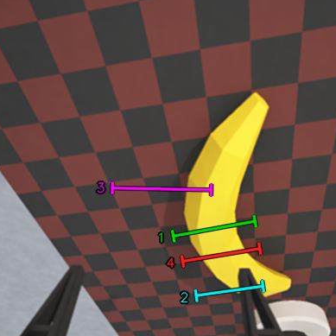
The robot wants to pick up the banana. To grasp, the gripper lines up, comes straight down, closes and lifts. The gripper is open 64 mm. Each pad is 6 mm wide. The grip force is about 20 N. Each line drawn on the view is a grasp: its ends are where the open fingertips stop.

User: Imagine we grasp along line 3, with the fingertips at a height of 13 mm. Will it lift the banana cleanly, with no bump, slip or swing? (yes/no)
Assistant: no
